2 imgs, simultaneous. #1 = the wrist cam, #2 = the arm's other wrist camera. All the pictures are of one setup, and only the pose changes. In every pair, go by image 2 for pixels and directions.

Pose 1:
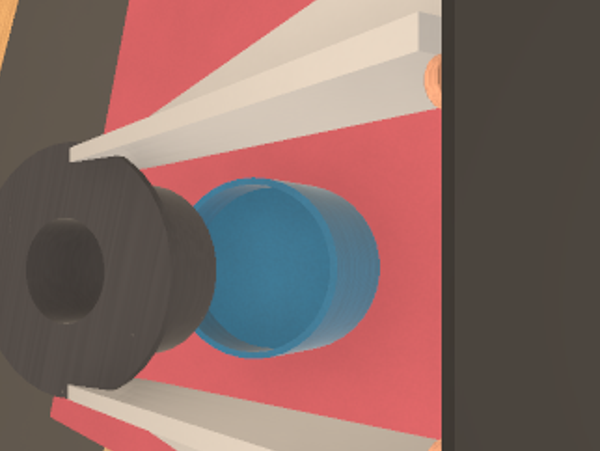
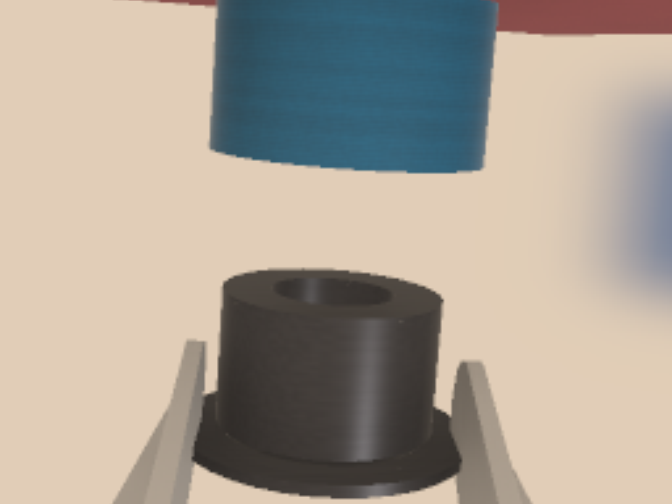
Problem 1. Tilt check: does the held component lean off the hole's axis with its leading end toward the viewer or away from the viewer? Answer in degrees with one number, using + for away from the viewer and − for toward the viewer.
0

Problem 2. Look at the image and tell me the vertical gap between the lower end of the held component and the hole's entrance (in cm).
2.39 cm

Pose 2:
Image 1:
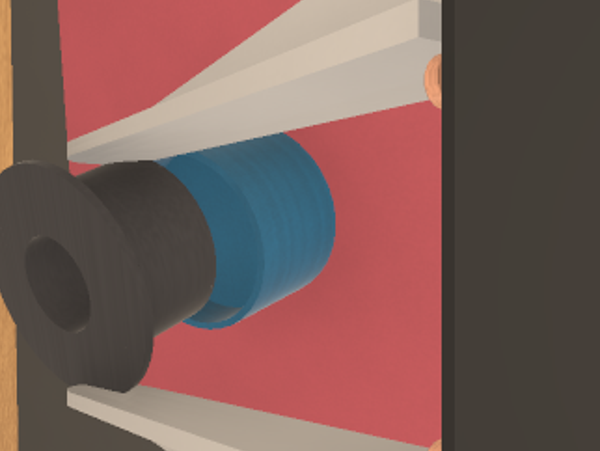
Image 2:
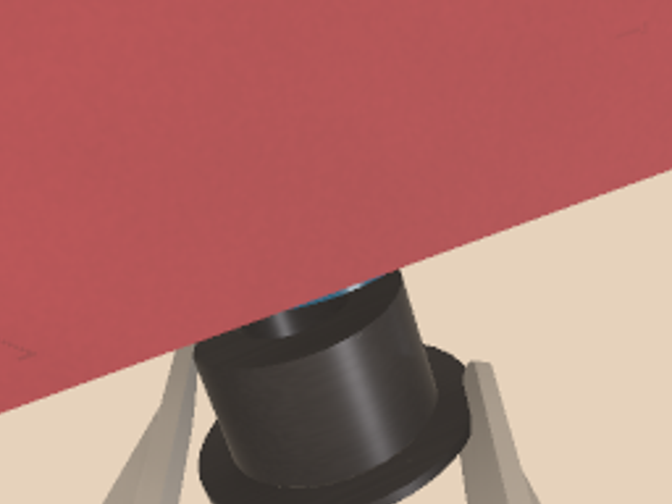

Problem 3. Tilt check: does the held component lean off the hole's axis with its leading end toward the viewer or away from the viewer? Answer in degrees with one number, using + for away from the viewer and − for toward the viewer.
-1

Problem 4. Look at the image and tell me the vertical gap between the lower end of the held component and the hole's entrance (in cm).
0.94 cm

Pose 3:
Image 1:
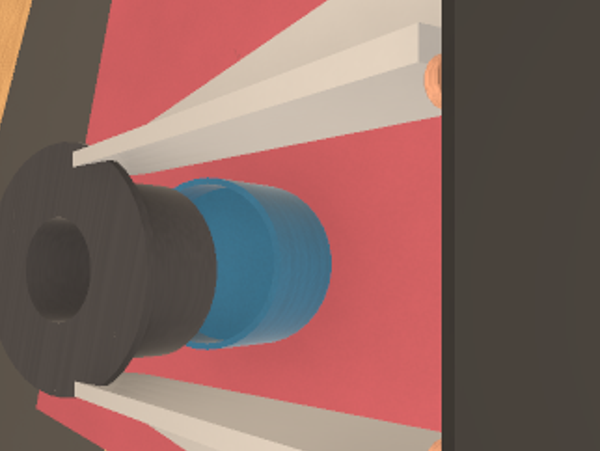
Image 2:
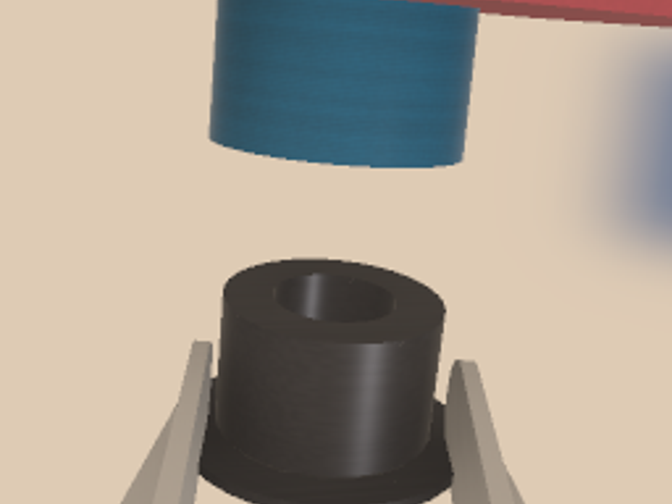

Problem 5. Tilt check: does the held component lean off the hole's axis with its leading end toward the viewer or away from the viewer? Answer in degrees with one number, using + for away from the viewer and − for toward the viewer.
-6

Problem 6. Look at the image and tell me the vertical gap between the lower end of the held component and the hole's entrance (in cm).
2.47 cm

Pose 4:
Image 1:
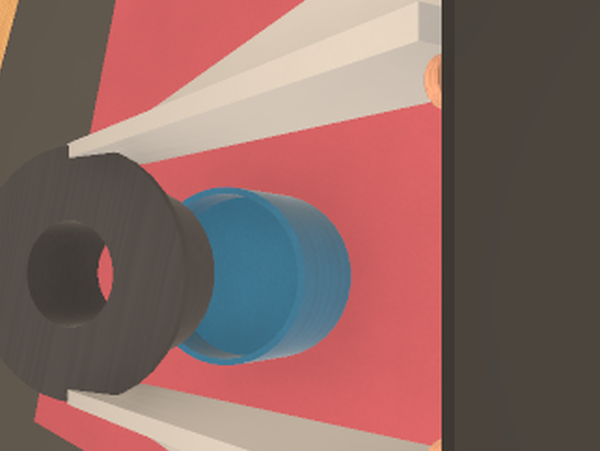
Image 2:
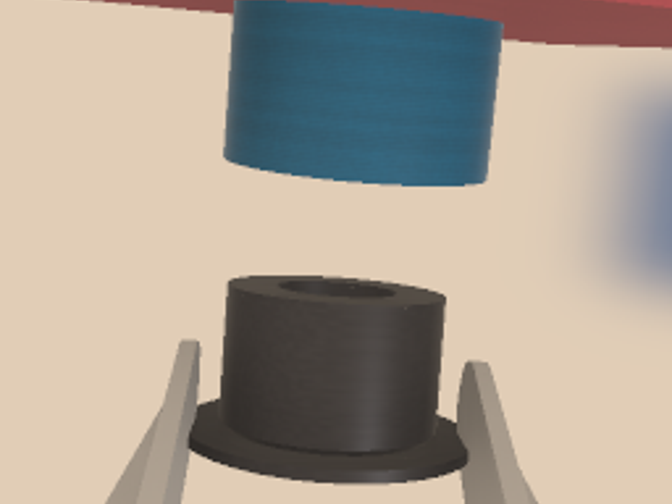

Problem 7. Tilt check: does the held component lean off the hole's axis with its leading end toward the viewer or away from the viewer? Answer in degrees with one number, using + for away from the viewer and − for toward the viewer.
6

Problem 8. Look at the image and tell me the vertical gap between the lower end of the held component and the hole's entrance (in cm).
2.18 cm
